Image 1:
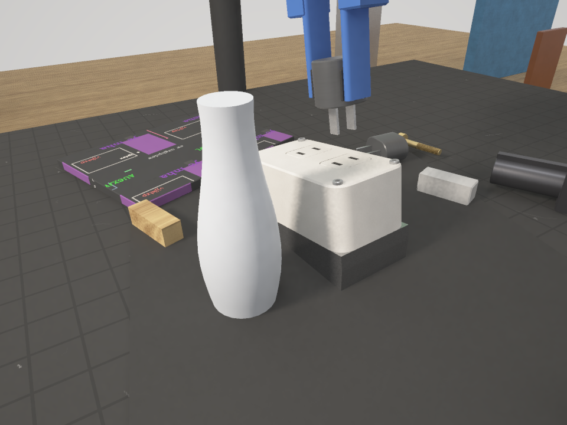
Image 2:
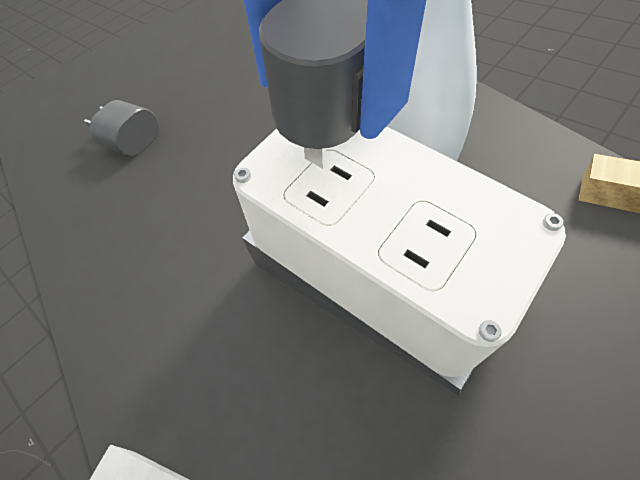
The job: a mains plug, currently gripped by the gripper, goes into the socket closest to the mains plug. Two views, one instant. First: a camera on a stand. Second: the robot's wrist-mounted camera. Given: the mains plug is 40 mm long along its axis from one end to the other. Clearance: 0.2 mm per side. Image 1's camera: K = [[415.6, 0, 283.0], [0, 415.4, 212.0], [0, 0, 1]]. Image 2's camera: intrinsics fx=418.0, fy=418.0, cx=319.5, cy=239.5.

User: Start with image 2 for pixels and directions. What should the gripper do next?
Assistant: It's lined up and straight, so guide it straight in.
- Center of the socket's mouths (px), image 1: (345, 160)
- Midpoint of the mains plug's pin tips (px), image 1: (343, 131)
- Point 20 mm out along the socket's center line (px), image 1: (343, 127)
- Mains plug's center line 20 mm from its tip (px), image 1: (341, 95)
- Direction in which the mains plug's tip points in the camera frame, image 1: [0.12, 0.91, 0.39]
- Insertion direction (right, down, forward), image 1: [0.11, 0.91, 0.40]
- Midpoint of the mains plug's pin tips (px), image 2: (328, 148)
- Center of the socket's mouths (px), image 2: (329, 185)
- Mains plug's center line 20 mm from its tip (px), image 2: (328, 93)
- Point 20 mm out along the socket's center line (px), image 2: (328, 142)
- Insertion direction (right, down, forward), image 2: [0.04, 0.49, 0.87]
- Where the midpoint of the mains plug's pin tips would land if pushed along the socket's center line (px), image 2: (329, 185)
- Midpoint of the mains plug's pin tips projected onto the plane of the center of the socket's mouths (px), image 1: (345, 160)
